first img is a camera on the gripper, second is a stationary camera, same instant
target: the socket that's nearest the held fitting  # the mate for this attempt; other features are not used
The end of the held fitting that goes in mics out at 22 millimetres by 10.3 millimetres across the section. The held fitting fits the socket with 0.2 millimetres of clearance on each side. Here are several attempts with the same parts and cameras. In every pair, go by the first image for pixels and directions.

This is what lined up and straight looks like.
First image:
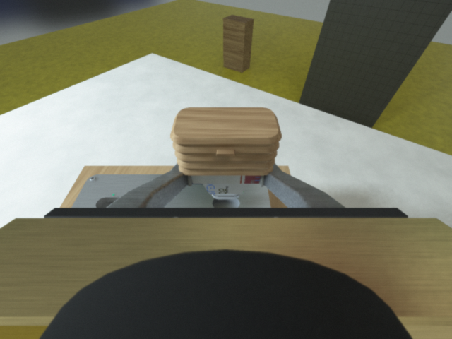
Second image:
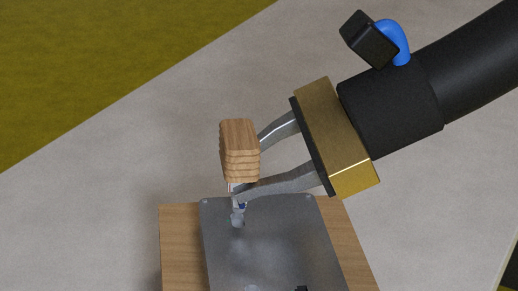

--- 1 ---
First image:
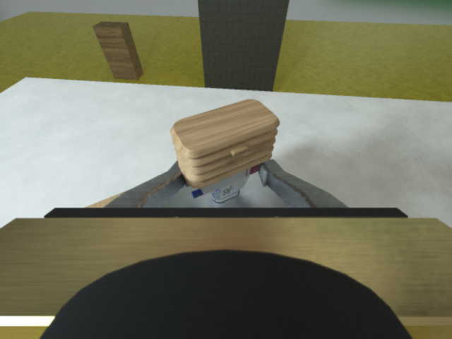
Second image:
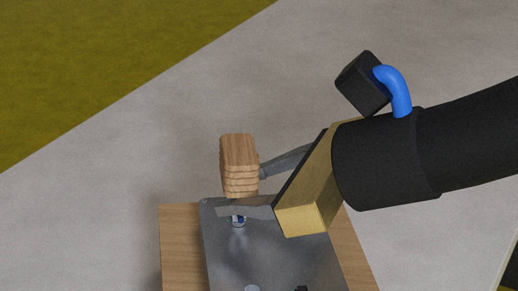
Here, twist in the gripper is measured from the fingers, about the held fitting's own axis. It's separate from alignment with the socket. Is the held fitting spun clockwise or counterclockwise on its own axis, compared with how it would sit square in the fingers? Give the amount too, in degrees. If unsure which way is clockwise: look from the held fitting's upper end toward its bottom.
Counterclockwise, 28 deg
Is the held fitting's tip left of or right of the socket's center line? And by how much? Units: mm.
Left, 0.1 mm
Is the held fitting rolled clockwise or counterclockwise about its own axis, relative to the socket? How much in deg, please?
Clockwise, 1 deg
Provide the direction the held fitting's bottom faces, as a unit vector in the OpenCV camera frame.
[0.00, 0.65, 0.76]
